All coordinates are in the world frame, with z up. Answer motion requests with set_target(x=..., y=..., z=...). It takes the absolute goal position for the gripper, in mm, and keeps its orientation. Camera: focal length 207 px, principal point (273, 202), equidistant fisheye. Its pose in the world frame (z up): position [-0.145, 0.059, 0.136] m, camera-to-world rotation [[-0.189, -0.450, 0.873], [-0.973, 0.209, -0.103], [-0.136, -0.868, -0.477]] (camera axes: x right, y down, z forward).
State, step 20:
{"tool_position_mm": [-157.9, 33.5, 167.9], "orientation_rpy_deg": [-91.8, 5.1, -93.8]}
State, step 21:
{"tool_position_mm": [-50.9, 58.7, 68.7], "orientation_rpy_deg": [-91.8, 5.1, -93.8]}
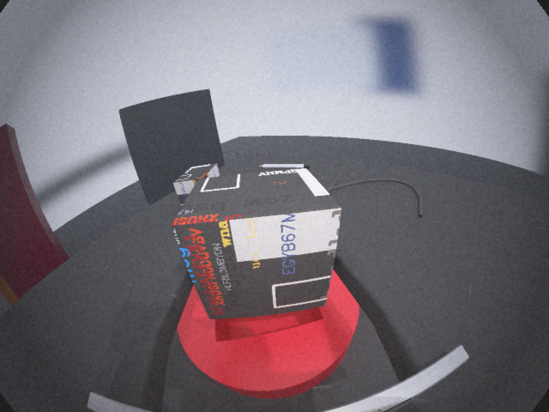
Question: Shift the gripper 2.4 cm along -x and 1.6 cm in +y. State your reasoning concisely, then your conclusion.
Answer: Now at [-50.9, 58.7, 68.7]
Move by [-24.0, 16.0, 0.0]
x: -50.9 - 24.0 = -74.9
y: 58.7 + 16.0 = 74.7
z: 68.7 + 0.0 = 68.7
Answer: set_target(x=-74.9, y=74.7, z=68.7)

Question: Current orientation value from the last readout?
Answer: [-91.8, 5.1, -93.8]

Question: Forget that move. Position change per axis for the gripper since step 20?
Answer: [107.0, 25.2, -99.2]
